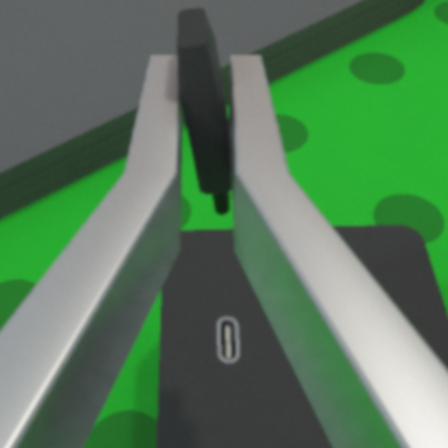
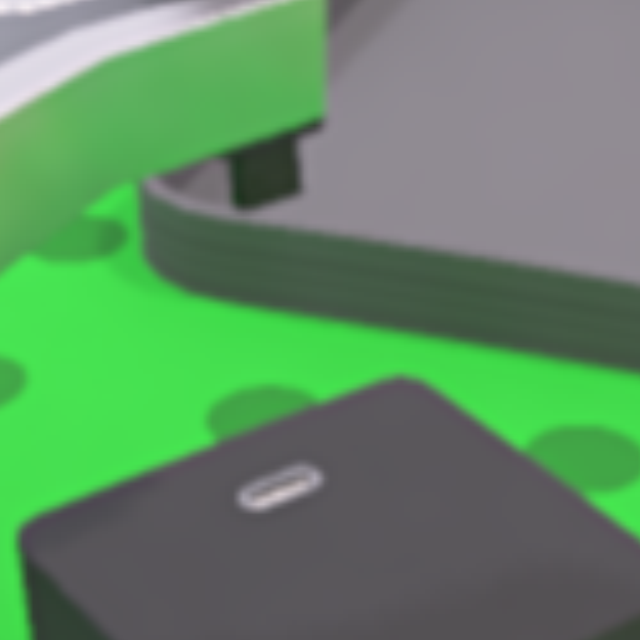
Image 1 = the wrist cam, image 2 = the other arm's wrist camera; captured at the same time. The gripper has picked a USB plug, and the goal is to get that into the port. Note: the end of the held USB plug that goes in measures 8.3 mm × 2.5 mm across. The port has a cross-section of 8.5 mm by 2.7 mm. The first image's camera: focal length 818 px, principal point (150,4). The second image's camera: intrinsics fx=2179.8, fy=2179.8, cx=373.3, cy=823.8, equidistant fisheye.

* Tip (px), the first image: (222,197)
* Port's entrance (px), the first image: (228,339)
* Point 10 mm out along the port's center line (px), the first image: (226,304)
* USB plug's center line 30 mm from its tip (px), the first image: (194,47)
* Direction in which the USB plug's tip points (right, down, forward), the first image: [0.18, 0.84, 0.52]
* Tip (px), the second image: (268,201)
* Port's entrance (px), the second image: (279,488)
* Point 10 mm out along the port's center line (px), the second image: (276,413)
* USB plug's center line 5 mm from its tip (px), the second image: (263,157)
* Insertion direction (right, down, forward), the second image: [0.01, 0.72, 0.69]
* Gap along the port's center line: 36.4 mm
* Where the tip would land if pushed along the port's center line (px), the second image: (280,487)
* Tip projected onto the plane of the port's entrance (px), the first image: (228,338)

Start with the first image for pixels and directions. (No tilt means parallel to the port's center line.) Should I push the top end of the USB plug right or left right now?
Right

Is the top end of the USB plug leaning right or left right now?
Left

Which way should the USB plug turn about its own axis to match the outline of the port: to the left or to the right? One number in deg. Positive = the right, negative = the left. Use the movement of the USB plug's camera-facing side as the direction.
1

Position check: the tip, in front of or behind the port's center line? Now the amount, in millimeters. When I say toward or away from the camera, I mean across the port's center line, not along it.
Behind, 0.1 mm

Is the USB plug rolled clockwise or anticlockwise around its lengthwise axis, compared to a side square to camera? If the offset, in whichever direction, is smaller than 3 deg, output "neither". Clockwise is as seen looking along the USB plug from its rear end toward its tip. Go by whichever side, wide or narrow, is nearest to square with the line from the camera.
Clockwise

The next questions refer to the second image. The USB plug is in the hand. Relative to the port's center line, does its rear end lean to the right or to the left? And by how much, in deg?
Left, 3 deg
